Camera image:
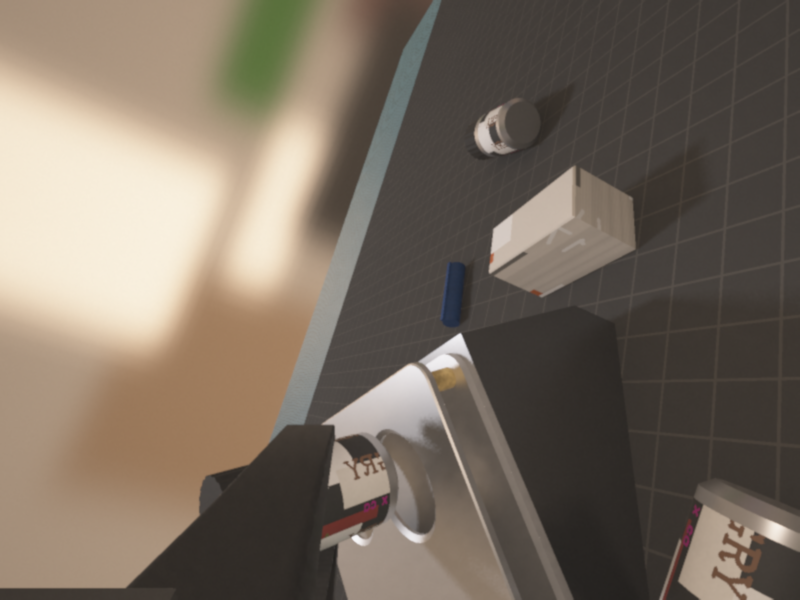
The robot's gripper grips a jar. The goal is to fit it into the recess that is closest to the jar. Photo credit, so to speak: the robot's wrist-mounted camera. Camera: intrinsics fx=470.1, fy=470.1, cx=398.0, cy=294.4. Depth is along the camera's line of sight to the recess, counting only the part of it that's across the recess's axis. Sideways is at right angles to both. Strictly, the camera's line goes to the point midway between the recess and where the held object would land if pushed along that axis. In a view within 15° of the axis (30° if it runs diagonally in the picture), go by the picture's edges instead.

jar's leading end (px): (375, 475)
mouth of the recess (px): (400, 484)
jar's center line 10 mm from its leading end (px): (343, 486)
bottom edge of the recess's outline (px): (420, 536)
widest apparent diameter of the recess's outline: 108 px
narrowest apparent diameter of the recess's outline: 47 px
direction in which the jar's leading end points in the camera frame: [0.77, -0.03, 0.64]
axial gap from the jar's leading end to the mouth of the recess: 2.6 mm
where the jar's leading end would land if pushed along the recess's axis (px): (384, 471)
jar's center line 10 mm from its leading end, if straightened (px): (341, 489)
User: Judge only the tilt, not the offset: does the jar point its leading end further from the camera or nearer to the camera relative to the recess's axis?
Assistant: further
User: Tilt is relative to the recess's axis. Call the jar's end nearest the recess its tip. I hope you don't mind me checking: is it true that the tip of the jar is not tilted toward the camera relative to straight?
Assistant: Yes
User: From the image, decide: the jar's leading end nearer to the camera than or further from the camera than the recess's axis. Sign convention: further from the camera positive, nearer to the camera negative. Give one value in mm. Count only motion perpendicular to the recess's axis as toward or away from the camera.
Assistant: 6.1
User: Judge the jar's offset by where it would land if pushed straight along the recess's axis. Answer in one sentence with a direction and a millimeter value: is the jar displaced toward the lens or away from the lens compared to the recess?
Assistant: It is displaced 6.1 mm away from the lens.
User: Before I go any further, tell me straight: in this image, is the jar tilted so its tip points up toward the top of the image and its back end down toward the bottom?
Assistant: No
